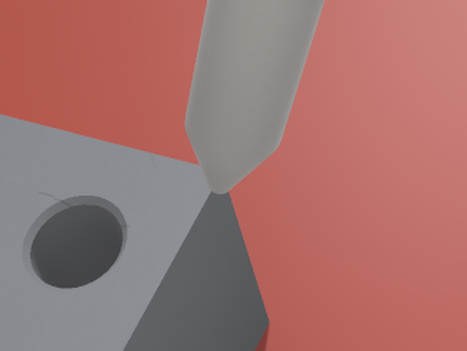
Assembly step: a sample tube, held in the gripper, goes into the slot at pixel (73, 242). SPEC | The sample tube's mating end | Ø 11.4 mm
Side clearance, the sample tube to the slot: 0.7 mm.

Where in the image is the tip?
(219, 184)
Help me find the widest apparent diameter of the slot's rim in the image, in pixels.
99 px
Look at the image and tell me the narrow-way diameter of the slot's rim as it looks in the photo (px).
77 px
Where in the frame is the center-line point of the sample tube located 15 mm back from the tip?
(241, 95)
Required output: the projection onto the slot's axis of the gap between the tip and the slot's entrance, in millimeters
2 mm
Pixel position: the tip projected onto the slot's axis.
(68, 231)
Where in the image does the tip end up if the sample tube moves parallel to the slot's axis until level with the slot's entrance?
(223, 196)
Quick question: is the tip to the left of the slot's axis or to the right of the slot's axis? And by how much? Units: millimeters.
right, 20 mm
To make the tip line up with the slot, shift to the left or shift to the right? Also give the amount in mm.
left, 20 mm
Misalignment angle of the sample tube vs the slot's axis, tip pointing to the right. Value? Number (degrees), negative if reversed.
-20
